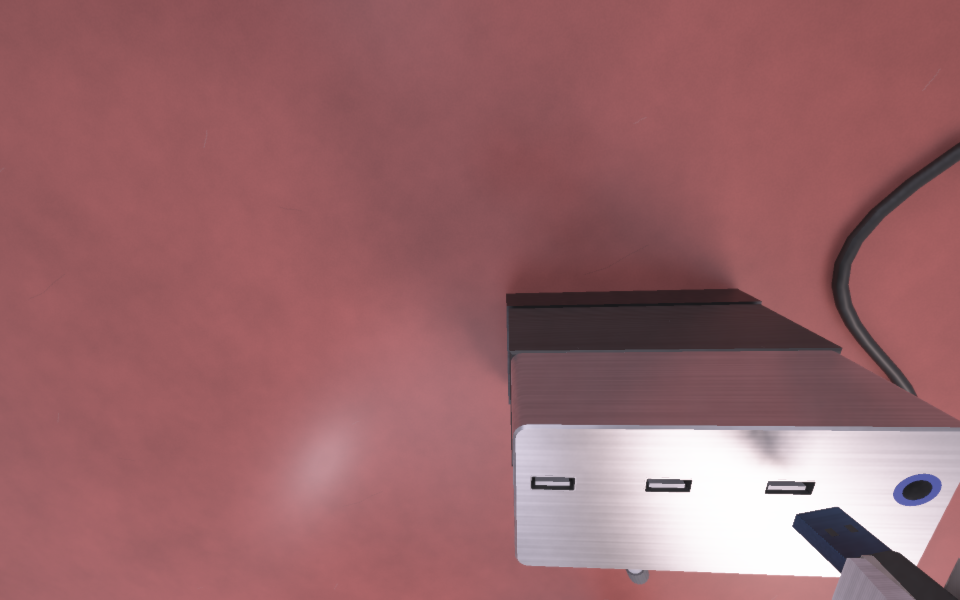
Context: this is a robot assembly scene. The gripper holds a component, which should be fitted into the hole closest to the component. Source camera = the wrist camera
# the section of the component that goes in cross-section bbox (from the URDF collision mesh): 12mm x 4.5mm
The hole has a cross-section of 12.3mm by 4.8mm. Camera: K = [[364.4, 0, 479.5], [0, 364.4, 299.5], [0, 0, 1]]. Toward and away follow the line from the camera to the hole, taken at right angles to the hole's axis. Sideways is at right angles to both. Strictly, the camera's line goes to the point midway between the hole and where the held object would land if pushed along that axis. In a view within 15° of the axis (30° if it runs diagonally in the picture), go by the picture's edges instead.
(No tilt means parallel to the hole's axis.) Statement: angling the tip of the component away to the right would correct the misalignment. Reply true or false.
true

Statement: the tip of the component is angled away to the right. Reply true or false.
false
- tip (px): (814, 515)
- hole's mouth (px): (789, 487)
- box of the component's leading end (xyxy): [790, 505, 837, 526]
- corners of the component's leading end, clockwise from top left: (795, 513), (837, 505), (832, 518), (790, 526)
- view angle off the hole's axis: 54°
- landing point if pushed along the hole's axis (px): (789, 487)
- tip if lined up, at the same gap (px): (814, 515)
